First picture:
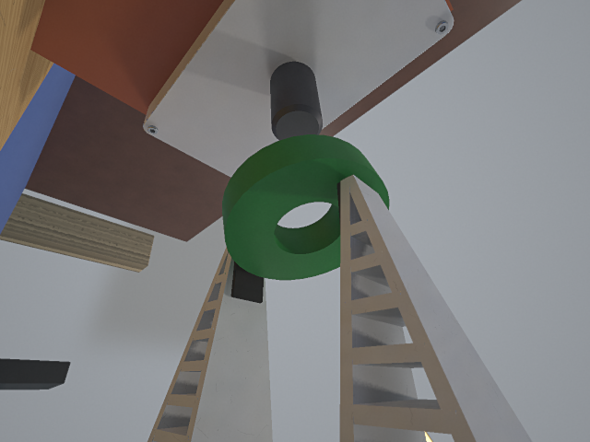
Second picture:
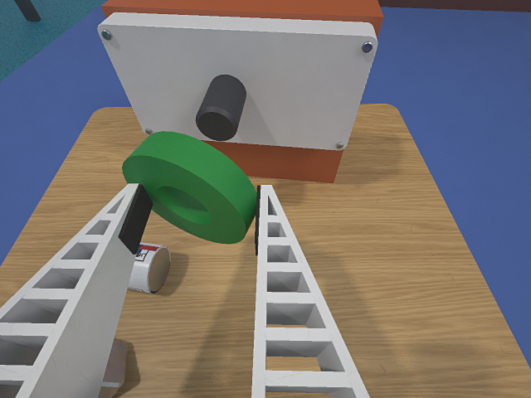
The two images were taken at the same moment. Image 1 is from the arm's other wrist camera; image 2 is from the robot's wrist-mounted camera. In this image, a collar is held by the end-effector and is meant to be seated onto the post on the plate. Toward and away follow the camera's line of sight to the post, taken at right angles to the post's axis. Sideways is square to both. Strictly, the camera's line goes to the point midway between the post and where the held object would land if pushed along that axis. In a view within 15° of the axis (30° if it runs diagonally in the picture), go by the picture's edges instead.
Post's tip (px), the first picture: [297, 129]
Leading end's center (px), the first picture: [300, 204]
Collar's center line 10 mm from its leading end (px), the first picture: [307, 221]
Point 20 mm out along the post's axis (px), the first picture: [300, 161]
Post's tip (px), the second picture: [215, 127]
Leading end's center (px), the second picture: [200, 182]
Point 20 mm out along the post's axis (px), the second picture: [207, 151]
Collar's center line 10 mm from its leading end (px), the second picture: [189, 199]
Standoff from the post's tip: 41.0 mm
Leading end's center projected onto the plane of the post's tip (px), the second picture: [219, 127]
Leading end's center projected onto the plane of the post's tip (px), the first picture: [294, 132]
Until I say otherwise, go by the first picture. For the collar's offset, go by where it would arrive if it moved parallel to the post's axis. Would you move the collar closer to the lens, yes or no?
Yes
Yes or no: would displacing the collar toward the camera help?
Yes
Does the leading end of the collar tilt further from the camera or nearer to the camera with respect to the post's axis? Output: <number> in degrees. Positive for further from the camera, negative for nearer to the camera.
11.5
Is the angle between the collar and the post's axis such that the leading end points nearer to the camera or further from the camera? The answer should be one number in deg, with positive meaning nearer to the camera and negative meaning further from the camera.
-11.5
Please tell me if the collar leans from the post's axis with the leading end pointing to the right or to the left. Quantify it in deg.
Left, 10.7 degrees
